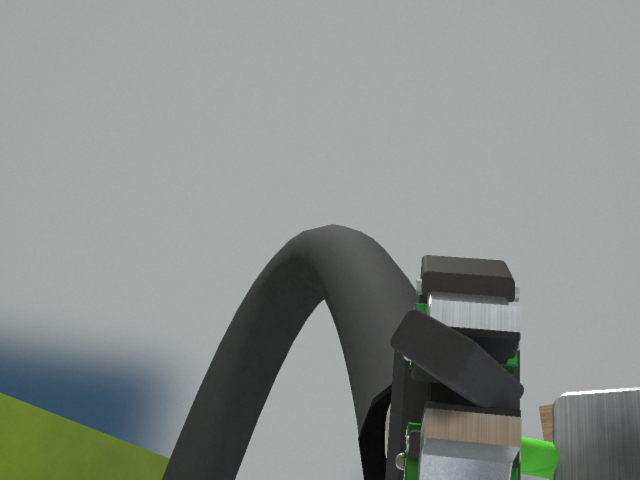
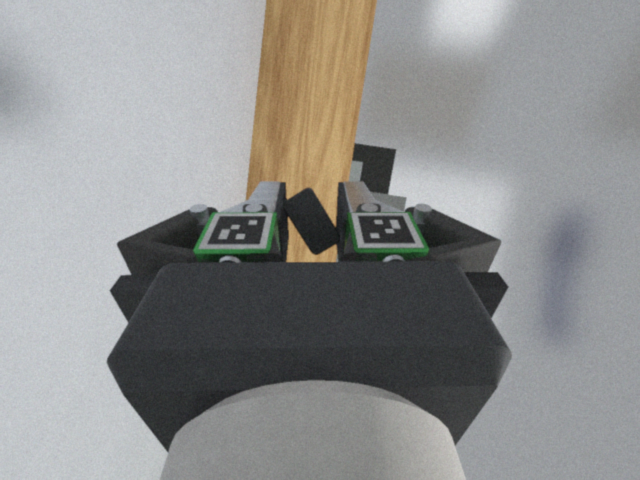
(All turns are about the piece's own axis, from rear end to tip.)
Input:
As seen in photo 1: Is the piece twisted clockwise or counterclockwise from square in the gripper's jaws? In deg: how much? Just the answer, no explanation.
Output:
clockwise, 31.5°
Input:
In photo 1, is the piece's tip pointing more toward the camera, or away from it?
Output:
toward
